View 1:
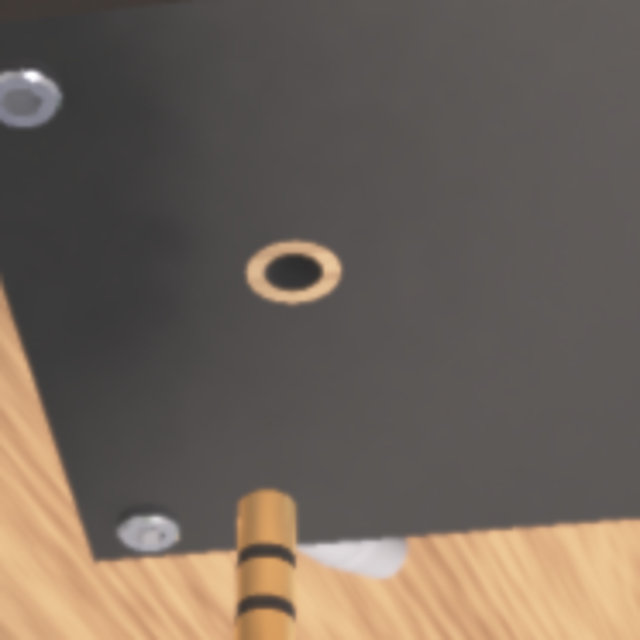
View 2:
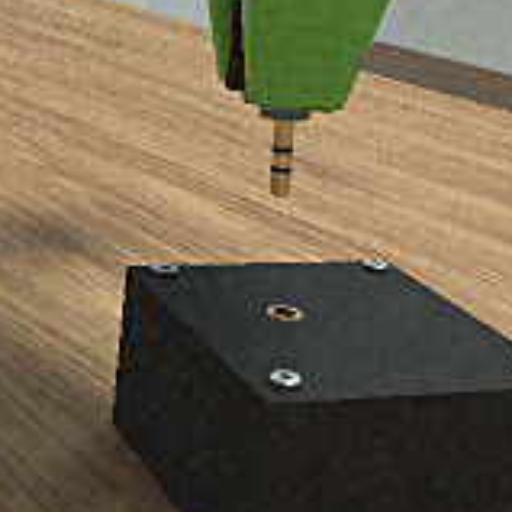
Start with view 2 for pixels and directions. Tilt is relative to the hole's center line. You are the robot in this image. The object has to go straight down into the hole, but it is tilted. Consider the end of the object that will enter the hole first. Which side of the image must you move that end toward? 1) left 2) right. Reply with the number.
1
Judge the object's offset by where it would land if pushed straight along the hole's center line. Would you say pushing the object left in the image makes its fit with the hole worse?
Yes
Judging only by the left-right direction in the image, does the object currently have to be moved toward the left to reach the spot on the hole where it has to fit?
No
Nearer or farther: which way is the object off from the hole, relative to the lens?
Farther
